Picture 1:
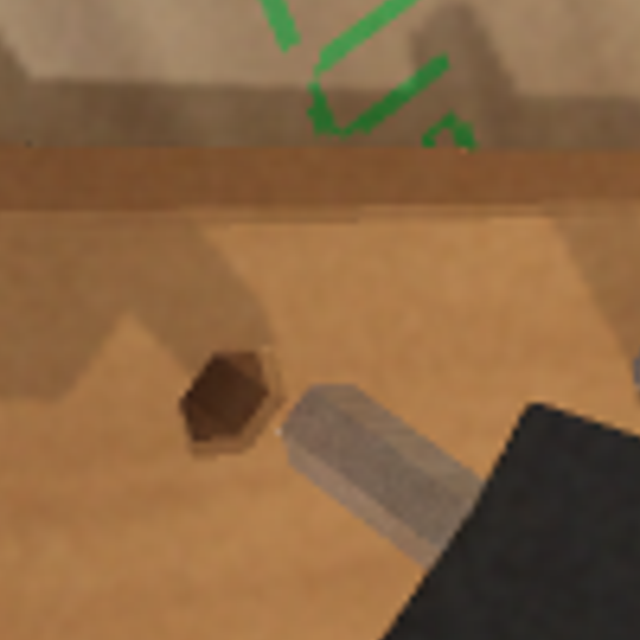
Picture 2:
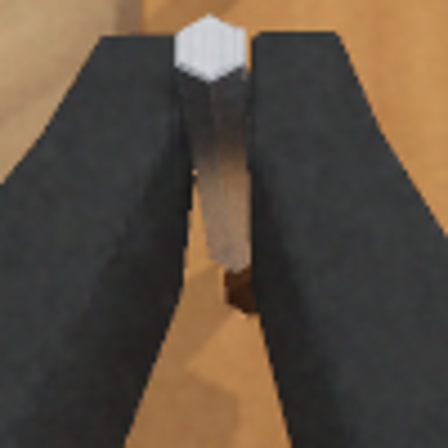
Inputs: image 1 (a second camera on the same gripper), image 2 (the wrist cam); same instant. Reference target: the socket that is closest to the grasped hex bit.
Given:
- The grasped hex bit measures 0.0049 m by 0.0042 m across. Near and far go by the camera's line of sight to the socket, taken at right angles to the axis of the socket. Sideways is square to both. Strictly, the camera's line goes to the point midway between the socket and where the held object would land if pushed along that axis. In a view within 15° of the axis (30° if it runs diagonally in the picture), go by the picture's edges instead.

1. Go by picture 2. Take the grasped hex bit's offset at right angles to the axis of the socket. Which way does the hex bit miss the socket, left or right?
left

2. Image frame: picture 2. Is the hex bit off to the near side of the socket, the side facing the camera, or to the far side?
far

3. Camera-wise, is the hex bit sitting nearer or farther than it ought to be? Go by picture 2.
farther

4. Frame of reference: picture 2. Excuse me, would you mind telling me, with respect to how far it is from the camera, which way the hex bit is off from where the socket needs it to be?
Too far from the camera
